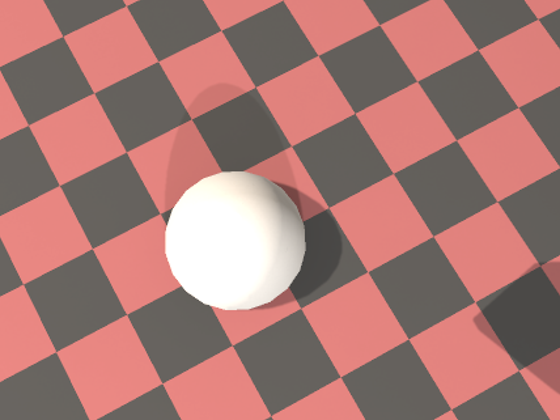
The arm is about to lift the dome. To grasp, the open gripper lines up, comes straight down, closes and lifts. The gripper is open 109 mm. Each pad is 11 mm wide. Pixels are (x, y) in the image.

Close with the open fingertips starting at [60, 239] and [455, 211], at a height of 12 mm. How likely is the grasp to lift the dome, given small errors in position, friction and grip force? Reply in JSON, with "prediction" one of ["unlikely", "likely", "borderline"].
{"prediction": "borderline"}
